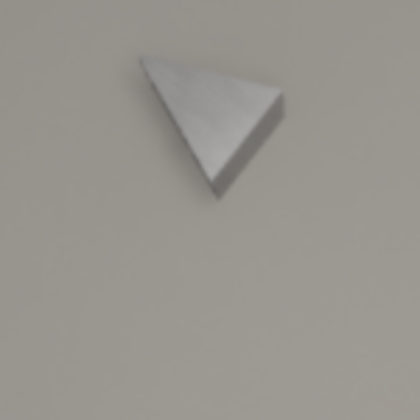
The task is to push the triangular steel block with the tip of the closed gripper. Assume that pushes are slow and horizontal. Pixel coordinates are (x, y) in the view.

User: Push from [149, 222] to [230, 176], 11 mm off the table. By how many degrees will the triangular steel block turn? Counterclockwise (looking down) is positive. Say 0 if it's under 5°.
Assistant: 25
